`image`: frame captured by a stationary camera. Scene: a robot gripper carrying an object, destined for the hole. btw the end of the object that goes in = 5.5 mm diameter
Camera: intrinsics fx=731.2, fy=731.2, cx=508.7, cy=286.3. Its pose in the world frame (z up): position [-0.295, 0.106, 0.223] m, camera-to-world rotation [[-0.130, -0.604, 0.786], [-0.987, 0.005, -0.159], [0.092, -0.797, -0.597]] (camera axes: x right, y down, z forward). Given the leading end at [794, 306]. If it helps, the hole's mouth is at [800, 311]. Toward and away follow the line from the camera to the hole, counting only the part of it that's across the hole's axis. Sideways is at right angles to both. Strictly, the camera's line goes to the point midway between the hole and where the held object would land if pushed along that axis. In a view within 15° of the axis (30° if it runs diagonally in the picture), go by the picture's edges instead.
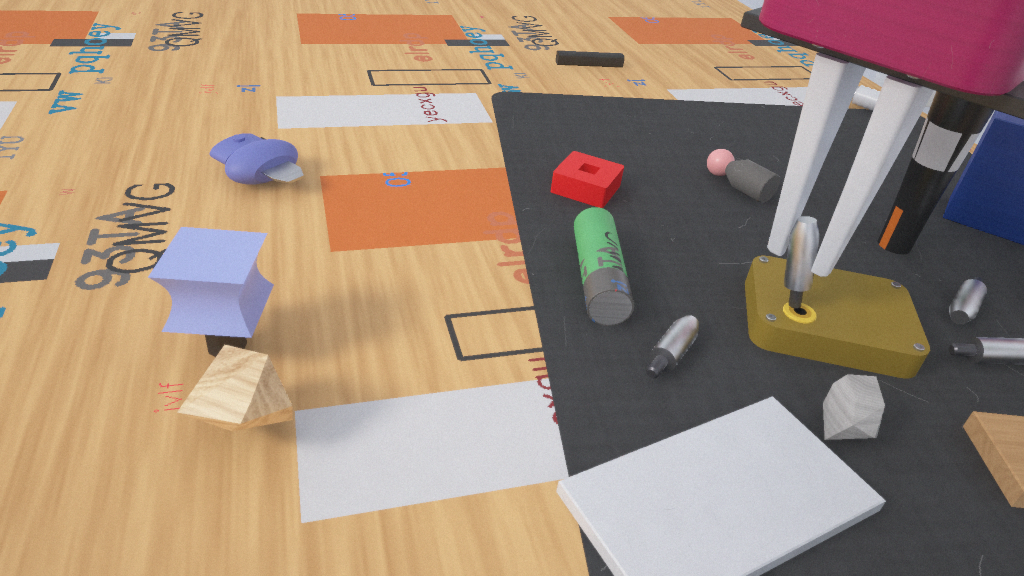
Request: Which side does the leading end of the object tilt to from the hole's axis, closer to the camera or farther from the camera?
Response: closer

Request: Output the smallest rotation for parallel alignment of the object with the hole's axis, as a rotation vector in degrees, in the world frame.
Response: [7, -10, 0]

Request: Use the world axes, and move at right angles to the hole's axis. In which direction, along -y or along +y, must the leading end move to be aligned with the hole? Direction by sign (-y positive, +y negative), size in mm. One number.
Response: 1.6

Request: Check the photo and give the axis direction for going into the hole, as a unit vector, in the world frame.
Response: [0.00, 0.00, -1.00]

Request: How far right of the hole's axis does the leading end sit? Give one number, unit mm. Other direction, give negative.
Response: -3.0

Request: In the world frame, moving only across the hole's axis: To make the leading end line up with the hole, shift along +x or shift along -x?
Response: -x
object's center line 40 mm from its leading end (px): [806, 224]
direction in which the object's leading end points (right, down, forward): [0.06, 0.88, 0.47]
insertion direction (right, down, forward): [-0.09, 0.80, 0.60]
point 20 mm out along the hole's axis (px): [815, 275]

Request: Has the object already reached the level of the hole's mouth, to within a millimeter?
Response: yes
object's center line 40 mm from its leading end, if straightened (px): [825, 231]
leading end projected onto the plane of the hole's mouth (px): [794, 307]
